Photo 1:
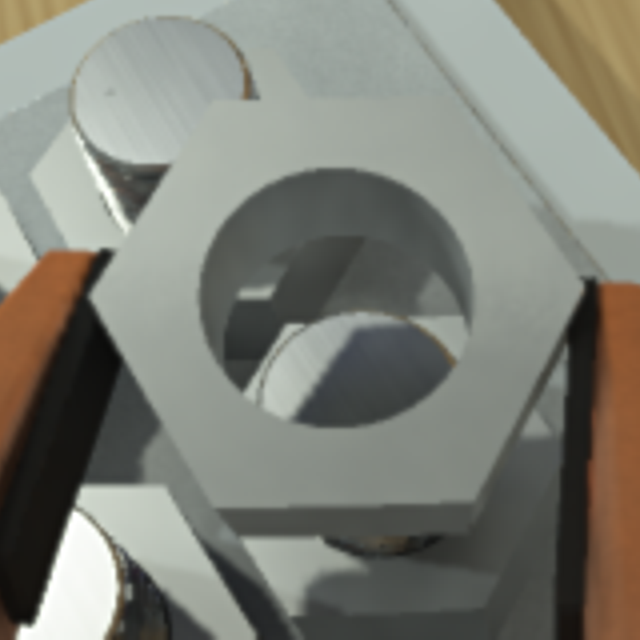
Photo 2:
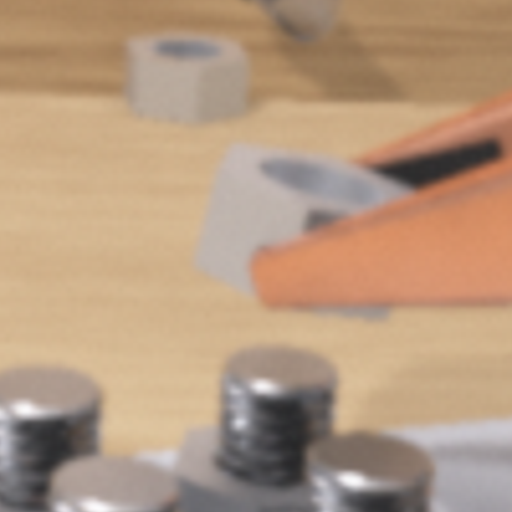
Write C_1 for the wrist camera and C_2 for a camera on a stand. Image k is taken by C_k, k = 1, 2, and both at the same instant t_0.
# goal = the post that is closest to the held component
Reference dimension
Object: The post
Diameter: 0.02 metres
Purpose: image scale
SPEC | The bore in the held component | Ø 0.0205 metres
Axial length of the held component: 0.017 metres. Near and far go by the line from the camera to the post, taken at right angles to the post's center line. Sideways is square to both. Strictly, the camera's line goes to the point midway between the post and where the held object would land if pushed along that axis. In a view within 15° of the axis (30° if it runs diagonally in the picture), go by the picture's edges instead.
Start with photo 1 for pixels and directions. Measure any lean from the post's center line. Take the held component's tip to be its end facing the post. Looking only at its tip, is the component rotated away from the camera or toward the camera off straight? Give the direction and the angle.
Away from the camera, 10.2°
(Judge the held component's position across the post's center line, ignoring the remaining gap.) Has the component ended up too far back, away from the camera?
No
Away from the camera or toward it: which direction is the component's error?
Toward the camera.
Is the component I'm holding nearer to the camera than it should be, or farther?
It's nearer than it should be.
